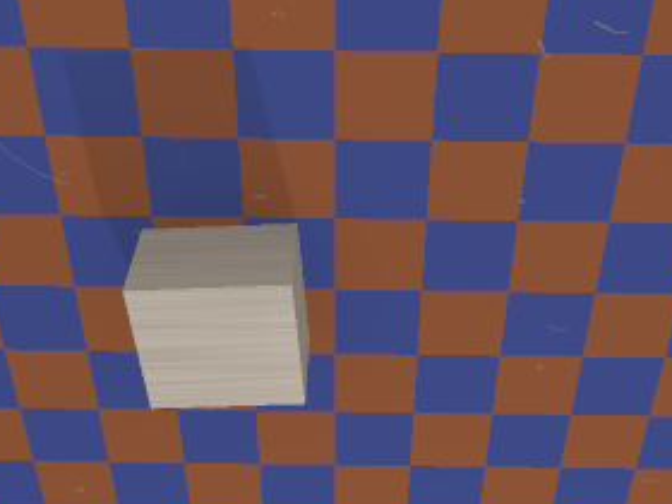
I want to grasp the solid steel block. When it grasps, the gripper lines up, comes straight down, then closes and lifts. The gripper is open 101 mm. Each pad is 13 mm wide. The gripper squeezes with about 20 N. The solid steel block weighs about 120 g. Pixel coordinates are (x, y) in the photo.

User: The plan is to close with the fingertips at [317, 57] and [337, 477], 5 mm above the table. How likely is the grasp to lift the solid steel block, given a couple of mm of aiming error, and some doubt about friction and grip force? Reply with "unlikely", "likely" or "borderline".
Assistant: borderline
